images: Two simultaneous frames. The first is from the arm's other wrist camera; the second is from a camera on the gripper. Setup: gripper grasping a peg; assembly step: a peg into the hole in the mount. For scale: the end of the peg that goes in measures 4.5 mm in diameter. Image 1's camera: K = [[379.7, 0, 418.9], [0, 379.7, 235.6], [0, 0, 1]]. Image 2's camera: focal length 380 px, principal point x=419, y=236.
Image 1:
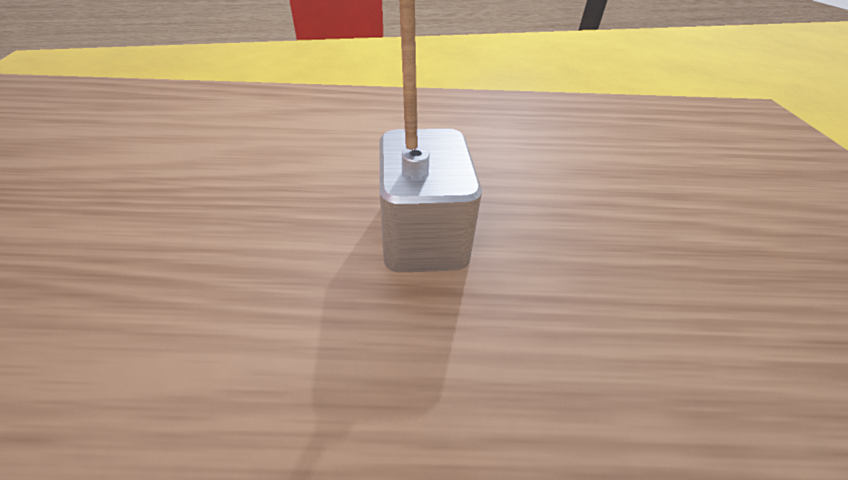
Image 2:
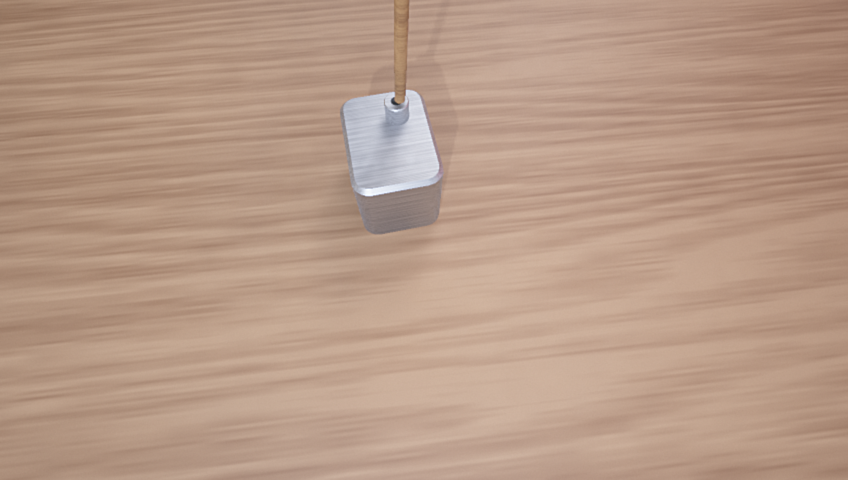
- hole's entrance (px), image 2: x=396, y=100
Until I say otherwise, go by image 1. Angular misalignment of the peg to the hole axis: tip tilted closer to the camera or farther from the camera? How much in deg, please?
7 degrees closer
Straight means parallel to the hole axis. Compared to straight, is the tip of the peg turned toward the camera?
Yes
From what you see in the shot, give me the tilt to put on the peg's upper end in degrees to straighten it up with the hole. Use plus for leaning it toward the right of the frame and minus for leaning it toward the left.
2°
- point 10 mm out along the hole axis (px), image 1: x=416, y=127
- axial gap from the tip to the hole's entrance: 2 mm
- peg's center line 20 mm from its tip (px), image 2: x=400, y=62
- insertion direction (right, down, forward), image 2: [0.00, 0.41, 0.91]
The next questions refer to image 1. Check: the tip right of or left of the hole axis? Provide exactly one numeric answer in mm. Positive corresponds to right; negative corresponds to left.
-1
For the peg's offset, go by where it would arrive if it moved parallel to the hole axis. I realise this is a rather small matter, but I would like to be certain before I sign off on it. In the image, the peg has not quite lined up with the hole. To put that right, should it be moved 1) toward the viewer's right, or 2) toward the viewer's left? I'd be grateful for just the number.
1
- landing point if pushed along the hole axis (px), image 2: x=400, y=102
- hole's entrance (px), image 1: x=415, y=153
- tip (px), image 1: x=411, y=147
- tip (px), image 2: x=400, y=99
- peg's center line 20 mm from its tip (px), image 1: x=409, y=89
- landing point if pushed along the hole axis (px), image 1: x=411, y=151
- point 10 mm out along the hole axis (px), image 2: x=394, y=81
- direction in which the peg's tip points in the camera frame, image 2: [-0.06, 0.29, 0.95]
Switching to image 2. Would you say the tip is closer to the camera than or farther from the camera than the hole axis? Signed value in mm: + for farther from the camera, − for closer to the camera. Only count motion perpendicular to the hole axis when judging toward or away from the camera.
-1
